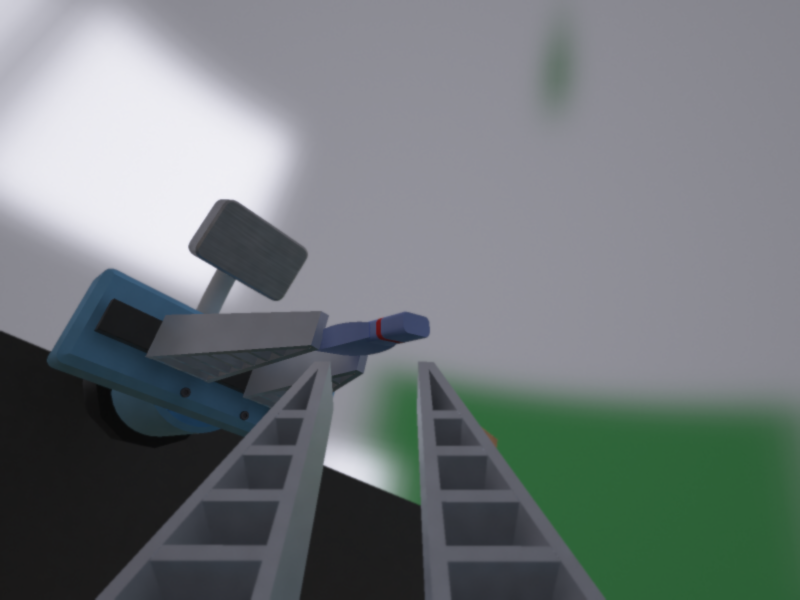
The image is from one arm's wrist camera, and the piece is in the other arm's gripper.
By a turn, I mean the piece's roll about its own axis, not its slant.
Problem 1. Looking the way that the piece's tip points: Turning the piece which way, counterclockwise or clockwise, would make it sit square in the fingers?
counterclockwise
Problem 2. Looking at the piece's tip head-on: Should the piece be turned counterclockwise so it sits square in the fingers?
no
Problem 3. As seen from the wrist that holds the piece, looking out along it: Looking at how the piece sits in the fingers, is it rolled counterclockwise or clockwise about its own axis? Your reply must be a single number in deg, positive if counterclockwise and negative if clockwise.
-17
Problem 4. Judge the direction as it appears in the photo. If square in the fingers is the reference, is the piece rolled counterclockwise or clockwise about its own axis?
counterclockwise
